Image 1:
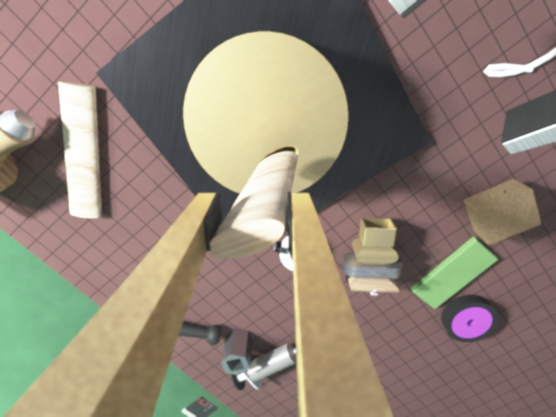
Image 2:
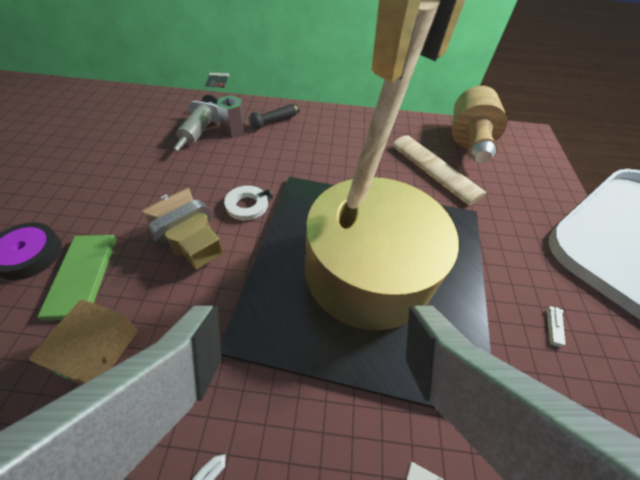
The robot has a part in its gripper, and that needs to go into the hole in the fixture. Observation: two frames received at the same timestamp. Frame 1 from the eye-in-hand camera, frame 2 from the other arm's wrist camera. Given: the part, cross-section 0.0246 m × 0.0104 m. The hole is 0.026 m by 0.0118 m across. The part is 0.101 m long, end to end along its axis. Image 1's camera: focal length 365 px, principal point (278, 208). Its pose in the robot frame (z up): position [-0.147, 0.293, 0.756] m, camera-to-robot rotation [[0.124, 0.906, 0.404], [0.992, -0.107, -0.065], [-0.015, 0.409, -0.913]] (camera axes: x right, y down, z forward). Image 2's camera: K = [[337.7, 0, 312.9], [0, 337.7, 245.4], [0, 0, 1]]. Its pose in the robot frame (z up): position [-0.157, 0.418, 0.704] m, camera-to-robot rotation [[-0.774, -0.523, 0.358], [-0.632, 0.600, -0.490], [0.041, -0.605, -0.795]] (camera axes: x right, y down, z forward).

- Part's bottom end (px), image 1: (277, 163)
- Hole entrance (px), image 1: (277, 160)
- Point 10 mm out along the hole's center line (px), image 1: (277, 165)
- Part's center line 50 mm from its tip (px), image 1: (266, 189)
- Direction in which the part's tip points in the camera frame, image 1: [0.09, -0.34, 0.94]
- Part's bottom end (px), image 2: (357, 195)
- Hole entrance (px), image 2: (347, 213)
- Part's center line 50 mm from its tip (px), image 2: (382, 121)
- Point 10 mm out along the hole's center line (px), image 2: (349, 202)
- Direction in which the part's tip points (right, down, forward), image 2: [-0.15, 0.60, 0.79]
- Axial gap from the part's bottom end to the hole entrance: 20 mm
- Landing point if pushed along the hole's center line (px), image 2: (352, 217)
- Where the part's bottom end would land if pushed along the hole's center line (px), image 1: (277, 153)
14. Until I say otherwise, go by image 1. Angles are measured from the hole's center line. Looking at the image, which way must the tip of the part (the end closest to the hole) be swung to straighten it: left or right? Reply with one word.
left
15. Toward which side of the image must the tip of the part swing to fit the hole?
Left
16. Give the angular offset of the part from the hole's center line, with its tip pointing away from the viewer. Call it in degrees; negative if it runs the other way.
4
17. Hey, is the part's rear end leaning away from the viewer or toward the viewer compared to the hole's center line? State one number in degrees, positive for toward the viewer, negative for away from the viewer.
4
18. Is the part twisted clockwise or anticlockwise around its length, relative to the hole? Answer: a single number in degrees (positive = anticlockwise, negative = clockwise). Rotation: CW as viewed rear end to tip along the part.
-11
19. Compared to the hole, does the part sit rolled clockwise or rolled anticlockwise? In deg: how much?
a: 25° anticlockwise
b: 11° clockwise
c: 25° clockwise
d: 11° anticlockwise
b
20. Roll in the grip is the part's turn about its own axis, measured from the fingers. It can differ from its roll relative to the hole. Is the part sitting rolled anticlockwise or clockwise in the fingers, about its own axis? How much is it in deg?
Anticlockwise, 22°
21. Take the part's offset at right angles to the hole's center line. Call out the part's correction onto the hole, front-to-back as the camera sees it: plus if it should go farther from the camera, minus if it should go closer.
+4 mm
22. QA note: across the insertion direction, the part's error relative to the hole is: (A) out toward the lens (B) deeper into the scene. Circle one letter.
A
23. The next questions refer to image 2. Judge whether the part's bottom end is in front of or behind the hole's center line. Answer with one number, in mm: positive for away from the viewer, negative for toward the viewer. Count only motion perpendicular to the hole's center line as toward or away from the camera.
-3
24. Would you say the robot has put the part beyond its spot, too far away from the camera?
No
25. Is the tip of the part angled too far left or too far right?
Too far left
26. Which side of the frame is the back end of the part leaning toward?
Right
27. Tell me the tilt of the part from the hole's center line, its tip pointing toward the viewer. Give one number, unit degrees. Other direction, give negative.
1
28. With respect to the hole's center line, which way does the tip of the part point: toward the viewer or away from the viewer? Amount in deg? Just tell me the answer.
Toward, 1°
